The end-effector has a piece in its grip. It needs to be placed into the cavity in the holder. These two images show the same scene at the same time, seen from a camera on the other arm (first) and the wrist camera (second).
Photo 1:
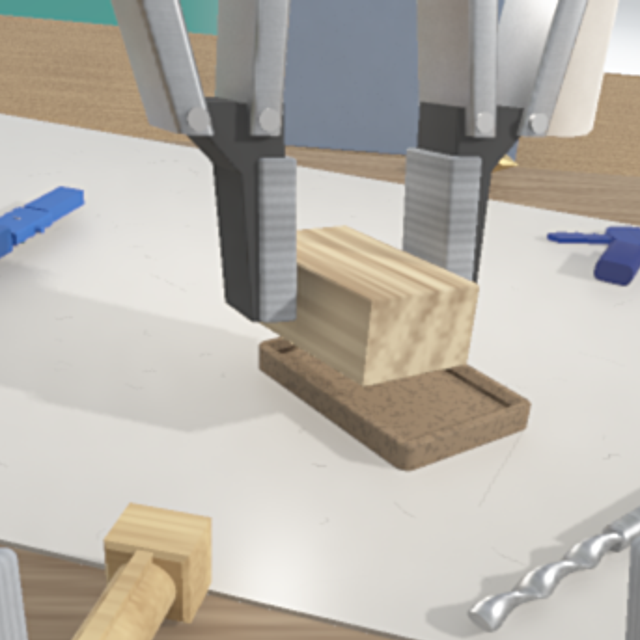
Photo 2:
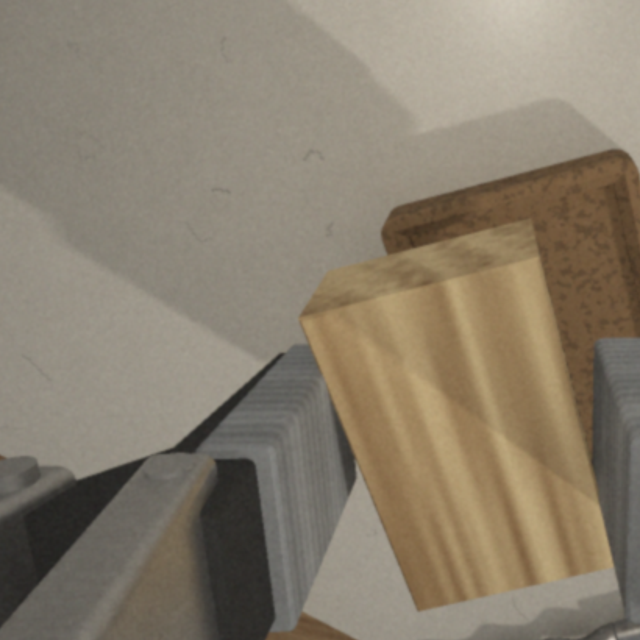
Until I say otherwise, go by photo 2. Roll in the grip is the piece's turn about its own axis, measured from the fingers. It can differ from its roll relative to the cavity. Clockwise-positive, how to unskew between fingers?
+13°
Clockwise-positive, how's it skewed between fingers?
-13°
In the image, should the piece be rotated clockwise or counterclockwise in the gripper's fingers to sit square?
clockwise
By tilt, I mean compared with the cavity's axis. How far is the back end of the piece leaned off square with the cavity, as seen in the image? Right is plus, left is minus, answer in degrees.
2°
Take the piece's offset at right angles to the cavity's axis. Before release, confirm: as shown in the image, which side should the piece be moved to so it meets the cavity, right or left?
Right
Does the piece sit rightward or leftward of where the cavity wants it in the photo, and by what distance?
Leftward, 13.2 mm
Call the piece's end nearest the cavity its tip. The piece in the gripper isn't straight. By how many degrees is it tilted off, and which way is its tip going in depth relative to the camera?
3°, tip away from the camera
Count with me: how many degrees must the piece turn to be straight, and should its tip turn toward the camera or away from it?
3 degrees, toward the camera.
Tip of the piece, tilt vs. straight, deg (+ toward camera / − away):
-3°
